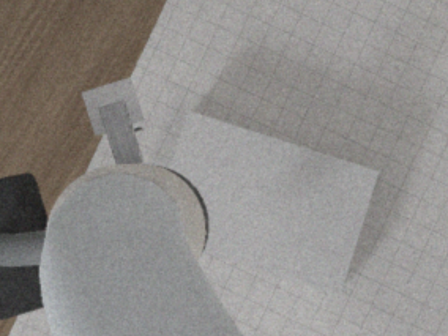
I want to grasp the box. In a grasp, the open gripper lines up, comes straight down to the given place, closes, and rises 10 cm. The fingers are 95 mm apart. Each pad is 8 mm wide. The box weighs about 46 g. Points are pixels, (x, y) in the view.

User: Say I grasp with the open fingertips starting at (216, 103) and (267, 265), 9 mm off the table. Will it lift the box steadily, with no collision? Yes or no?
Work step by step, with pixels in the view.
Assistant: Way in: a finger hits the box at (273, 265).
Answer: No
